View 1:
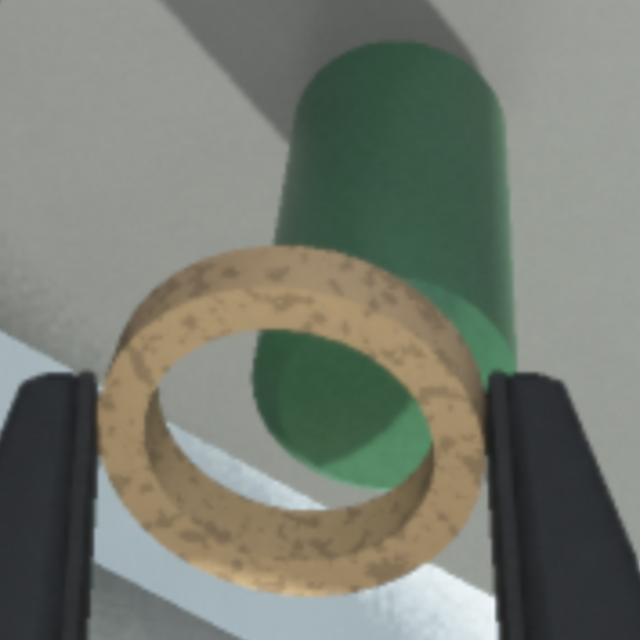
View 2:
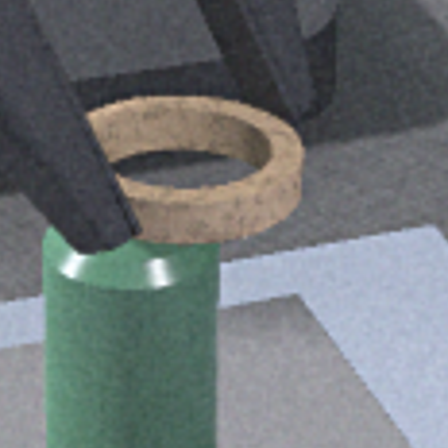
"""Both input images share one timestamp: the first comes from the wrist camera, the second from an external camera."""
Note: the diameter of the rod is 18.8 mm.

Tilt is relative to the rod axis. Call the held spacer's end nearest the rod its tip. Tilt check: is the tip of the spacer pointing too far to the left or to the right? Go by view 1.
right
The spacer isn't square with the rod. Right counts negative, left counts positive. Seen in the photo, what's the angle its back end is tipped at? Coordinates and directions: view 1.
2.5°
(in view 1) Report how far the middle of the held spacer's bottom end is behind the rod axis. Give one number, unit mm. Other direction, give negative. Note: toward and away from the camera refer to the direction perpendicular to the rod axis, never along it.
-1.8
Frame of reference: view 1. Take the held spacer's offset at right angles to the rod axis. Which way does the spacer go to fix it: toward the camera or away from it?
Away from the camera, 1.8 mm.
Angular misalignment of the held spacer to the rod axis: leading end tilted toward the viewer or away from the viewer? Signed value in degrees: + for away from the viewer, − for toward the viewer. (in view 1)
-0.9
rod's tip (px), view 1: [383, 404]
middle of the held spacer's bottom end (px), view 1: [297, 400]
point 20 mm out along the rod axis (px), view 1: [370, 619]
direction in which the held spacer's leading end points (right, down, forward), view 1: [0.14, -0.43, 0.89]
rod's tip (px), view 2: [131, 226]
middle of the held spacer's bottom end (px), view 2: [181, 188]
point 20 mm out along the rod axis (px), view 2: [130, 57]
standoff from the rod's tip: 2.8 mm
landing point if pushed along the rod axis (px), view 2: [181, 211]
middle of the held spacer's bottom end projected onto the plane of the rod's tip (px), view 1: [300, 375]
